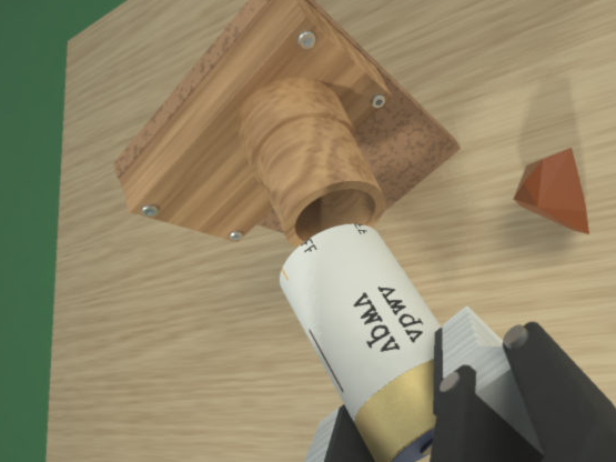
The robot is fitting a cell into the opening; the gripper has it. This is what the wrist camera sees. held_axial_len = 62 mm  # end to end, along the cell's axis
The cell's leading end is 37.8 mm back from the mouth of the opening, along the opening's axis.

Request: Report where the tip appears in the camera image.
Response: [332, 263]
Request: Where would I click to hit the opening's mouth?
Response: [336, 218]
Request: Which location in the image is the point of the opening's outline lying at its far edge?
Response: [345, 239]
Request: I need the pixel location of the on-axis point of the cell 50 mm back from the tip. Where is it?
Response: [416, 402]
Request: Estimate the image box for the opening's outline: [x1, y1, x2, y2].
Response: [295, 189, 375, 245]
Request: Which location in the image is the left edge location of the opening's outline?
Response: [297, 235]
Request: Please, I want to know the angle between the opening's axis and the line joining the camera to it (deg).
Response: 56°
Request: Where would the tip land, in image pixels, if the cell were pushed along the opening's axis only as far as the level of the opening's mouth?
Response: [290, 169]
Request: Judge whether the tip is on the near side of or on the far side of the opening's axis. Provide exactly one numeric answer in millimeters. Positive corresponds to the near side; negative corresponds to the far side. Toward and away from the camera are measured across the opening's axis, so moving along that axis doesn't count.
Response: 35
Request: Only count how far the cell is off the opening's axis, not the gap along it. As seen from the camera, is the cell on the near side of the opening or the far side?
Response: near
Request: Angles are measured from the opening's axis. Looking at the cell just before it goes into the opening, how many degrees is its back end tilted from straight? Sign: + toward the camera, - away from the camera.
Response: +4°
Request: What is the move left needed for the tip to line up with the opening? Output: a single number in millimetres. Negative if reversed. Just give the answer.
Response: -8
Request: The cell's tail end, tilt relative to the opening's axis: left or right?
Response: Right
